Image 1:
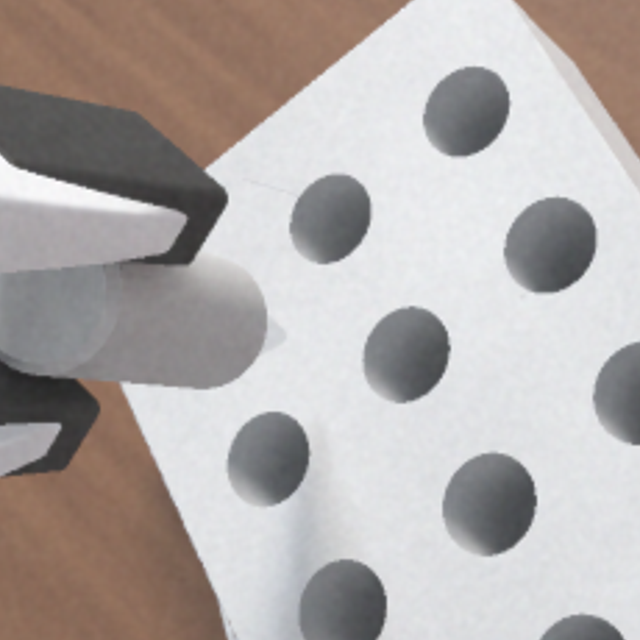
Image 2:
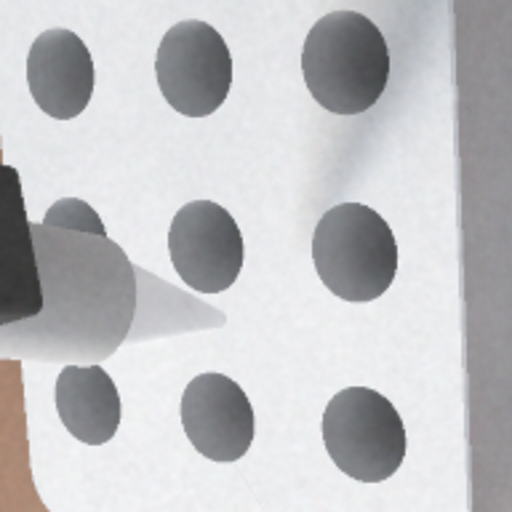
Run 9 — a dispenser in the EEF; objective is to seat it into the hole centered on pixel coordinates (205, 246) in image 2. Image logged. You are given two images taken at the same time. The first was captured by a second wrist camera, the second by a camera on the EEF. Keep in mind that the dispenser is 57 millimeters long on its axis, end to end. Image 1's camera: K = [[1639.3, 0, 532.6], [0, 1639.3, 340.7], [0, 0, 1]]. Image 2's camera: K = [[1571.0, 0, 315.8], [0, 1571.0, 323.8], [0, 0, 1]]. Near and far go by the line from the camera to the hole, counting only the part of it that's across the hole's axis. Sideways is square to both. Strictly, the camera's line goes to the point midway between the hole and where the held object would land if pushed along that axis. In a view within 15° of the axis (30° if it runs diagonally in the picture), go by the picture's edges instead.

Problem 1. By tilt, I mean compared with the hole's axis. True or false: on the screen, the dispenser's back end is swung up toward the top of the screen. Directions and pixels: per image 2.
True
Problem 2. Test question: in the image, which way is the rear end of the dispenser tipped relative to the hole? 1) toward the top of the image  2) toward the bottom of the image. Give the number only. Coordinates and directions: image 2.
1
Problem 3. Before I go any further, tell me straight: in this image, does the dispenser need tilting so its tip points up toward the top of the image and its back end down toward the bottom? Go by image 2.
Yes
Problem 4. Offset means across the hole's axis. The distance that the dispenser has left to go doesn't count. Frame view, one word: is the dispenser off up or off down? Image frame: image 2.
down
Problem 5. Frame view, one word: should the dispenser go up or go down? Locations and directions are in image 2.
up
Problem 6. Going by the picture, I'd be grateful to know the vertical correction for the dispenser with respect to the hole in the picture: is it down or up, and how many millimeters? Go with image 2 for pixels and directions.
Up, 9.1 mm
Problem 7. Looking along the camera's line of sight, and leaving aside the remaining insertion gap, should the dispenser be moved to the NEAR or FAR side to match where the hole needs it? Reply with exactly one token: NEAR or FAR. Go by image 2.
FAR
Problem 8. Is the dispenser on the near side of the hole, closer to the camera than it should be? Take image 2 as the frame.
Yes
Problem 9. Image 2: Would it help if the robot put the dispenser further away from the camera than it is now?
Yes
